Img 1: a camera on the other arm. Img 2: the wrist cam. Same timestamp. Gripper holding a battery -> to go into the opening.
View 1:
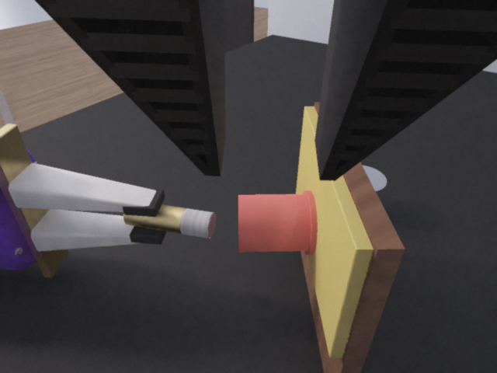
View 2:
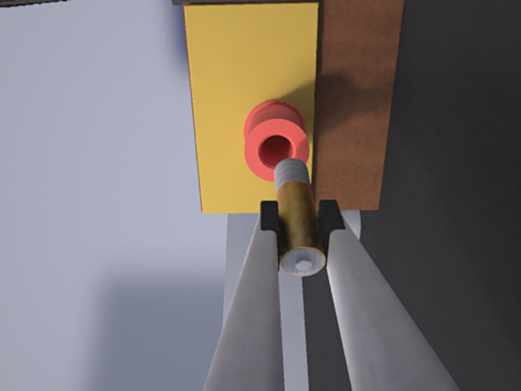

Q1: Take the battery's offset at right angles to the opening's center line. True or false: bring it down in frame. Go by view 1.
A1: False
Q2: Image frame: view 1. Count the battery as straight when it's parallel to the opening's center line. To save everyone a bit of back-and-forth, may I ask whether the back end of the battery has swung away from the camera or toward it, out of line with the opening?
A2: Away
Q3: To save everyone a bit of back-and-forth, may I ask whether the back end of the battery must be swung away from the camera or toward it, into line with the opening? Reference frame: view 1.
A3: Toward
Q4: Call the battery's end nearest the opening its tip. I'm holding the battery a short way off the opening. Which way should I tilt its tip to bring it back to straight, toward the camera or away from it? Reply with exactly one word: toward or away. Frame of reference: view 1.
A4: away
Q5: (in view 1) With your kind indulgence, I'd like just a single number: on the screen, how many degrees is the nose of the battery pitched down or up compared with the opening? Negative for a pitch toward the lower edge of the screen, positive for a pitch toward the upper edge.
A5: -10°
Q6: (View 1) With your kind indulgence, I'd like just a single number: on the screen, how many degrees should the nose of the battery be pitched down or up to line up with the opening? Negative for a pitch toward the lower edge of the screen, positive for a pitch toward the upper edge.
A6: +10°
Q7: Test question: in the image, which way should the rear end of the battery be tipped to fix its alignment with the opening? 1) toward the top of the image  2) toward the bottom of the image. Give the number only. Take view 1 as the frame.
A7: 2
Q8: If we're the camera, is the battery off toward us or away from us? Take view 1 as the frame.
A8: away from us
